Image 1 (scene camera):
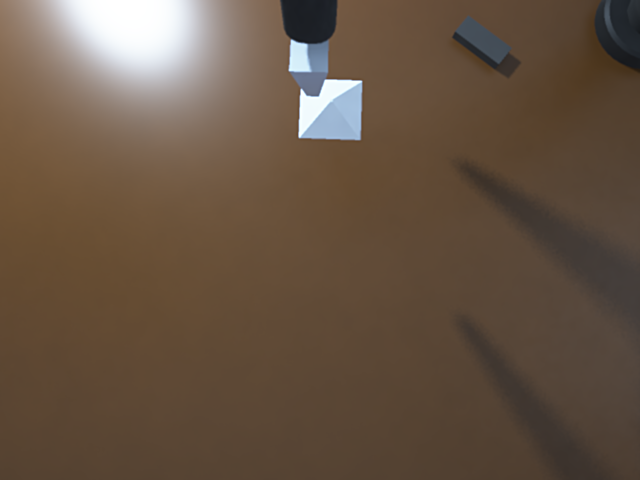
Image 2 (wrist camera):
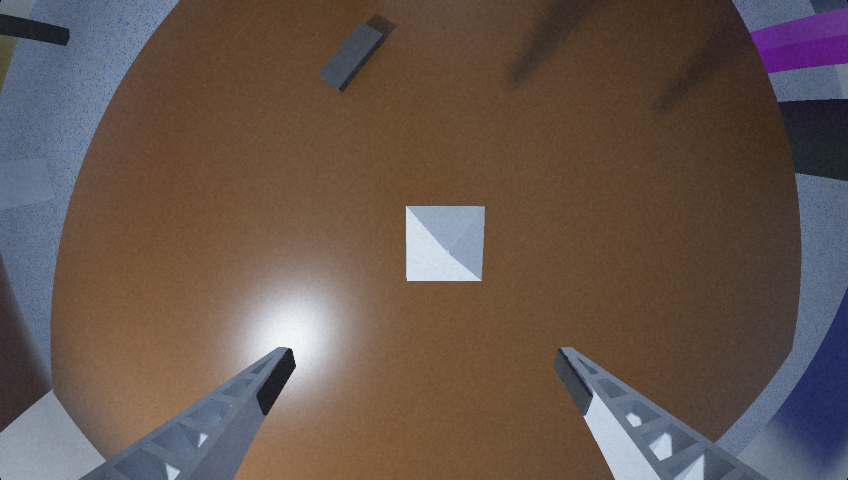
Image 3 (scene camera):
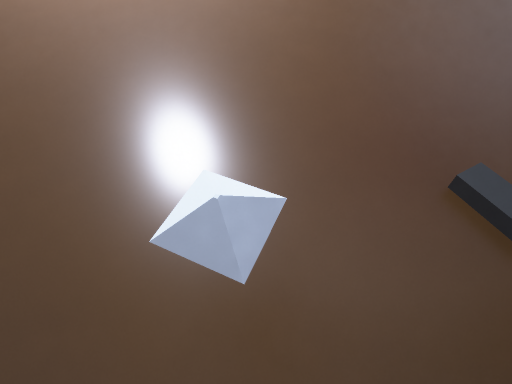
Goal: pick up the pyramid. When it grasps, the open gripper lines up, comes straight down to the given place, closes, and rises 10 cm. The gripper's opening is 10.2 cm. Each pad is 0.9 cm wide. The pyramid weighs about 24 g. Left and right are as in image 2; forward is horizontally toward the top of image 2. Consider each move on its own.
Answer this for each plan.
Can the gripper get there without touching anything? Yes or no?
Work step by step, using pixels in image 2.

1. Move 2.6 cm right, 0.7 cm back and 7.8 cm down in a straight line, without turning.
Path of the gripper's tip: (424, 364) to (467, 297)
Height above the table: 12.9 cm to 5.2 cm
Nothing is in the way.
Answer: Yes

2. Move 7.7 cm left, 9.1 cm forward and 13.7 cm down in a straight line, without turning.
Path of the gripper's tip: (424, 364) to (325, 145)
Height above the table: 12.9 cm to -0.8 cm
After 17.1 cm, a finger hits the table at (396, 154).
Answer: No
